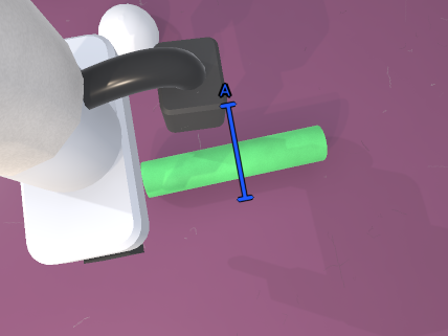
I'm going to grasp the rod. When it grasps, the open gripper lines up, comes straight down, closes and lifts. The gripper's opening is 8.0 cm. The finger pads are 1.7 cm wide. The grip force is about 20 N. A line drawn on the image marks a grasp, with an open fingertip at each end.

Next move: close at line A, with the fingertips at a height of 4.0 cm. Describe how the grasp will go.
The fingers miss it, and close on air.
